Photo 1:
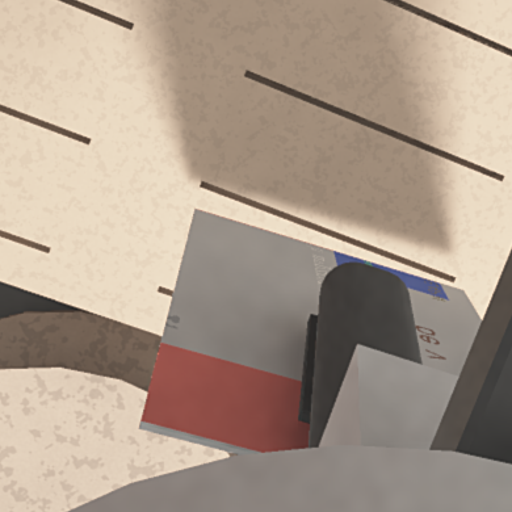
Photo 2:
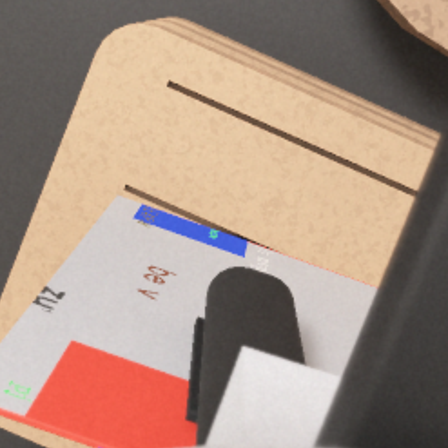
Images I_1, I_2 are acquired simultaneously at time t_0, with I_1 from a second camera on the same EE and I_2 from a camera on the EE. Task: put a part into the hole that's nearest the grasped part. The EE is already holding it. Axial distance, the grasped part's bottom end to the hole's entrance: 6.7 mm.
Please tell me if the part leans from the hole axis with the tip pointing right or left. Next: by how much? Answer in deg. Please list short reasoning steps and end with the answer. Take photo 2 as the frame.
Tip at [247, 243]
10 mm back along its center line: [244, 259]
If it were straight, that would be at [243, 257]
The difference has a component of 1.2 px right
At about 5.39 px/mm, that's 1.2 / 5.39 = 0.2 mm
Its rear end leans asin(0.2 / 10) = 1° that way, so its tip points left
So: 1° left

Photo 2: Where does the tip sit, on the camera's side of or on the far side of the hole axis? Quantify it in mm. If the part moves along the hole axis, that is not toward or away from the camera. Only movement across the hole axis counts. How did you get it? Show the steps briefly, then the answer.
Photo 2: tip at [247, 243], hole at [247, 241]
Photo 1: tip at [332, 252], hole at [331, 233]
Let g be the gap along the axis, d the offset away from photo 2's camera, and s the offset to the right in photo 2
s ≈ 0.1 mm
In photo 2 it looks 0.3 mm out along the axis: 0.27 g + 0.96 d = 0.3
In photo 1 it looks 3.4 mm out along the axis: 0.32 g - 0.82 d - 0.47 s = 3.4
Solving: g = 6.7 mm, d = -1.6 mm
So: 1.6 mm to the camera's side

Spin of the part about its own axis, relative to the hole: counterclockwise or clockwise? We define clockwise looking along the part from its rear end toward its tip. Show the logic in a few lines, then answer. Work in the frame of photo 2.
Across its tip, its midline runs from [123, 199] to [370, 286]
Matched to the hole, that would run from [126, 190] to [366, 294]
So it's rolled about 4° counterclockwise
So: Counterclockwise

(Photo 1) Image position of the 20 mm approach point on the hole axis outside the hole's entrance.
[341, 268]

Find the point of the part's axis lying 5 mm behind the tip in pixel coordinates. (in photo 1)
[334, 259]

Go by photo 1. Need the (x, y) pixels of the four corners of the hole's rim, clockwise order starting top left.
[206, 182], [452, 275], [449, 281], [204, 188]

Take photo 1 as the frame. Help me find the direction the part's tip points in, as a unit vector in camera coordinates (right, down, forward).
[-0.11, -0.25, 0.96]

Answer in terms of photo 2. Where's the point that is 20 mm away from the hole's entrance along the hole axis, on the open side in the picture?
[239, 270]

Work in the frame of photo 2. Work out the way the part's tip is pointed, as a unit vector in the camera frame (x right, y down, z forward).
[0.06, -0.27, 0.96]

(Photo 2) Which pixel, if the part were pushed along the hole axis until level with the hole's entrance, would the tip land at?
[250, 234]

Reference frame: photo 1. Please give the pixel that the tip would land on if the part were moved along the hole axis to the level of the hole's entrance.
[329, 240]
